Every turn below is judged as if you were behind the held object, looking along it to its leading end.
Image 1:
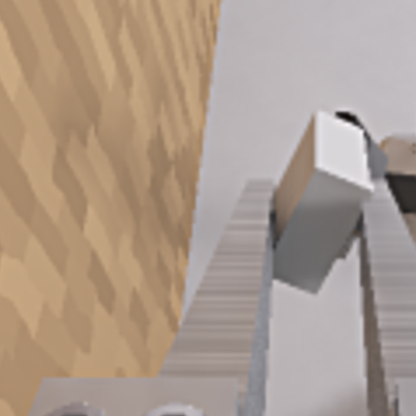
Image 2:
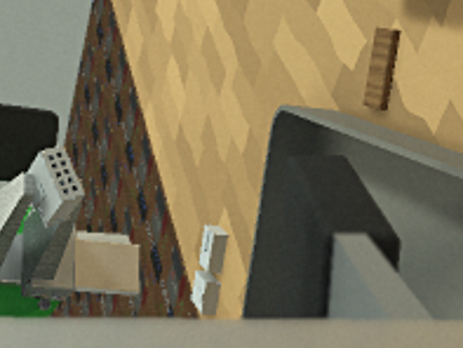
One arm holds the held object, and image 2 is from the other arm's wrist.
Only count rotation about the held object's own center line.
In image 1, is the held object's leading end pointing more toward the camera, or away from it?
away
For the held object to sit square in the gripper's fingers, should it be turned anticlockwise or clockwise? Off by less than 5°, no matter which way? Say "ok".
anticlockwise
